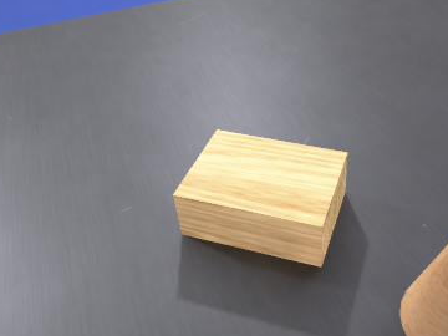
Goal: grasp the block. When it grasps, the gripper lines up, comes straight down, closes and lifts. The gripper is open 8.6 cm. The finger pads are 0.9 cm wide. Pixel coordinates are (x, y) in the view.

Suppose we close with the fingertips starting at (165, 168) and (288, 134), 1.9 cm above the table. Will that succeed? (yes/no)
no
